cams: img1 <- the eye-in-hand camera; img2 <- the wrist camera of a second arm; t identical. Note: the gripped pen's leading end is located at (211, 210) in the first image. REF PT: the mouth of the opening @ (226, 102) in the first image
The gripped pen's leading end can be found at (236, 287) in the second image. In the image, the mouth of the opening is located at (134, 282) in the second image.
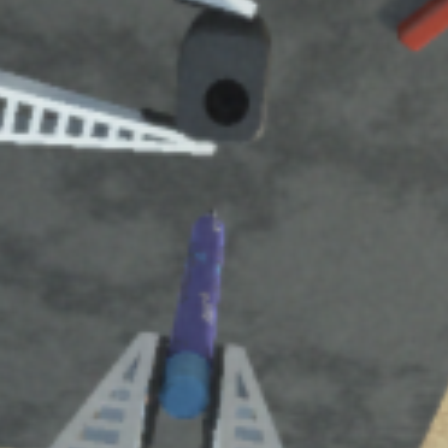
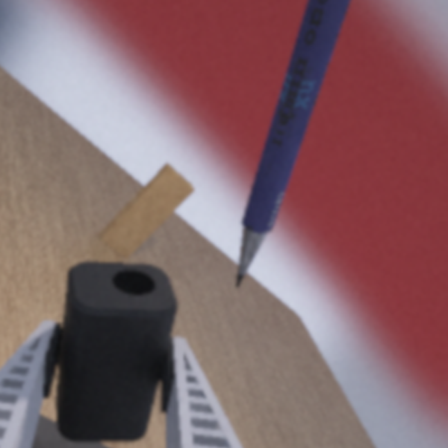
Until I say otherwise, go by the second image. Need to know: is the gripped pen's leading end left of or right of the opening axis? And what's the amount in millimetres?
right, 29 mm
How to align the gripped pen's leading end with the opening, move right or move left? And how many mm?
left, 29 mm
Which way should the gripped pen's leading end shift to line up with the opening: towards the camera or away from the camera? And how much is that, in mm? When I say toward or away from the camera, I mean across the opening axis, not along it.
towards, 9 mm
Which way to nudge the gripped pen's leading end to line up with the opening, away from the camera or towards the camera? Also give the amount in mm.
towards, 9 mm
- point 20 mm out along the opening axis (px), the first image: (224, 116)
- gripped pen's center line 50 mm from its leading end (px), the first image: (203, 266)
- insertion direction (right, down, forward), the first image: [0.03, -0.44, 0.90]
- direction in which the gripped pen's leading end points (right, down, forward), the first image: [0.03, -0.44, 0.90]
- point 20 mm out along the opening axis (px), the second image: (145, 219)
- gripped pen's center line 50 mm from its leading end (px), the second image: (292, 112)
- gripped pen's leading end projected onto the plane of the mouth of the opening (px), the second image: (236, 289)
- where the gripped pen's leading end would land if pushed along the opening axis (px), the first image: (211, 209)
